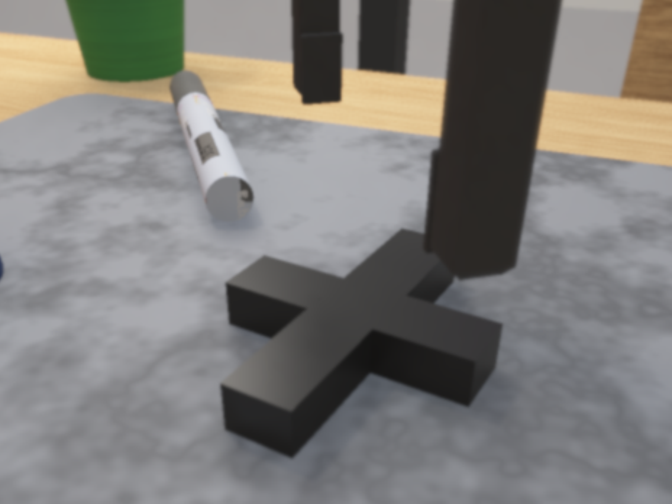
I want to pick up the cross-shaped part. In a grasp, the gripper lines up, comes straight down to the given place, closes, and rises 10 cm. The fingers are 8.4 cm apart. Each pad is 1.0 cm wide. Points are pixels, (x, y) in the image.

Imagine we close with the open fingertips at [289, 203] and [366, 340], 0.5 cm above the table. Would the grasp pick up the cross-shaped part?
No.
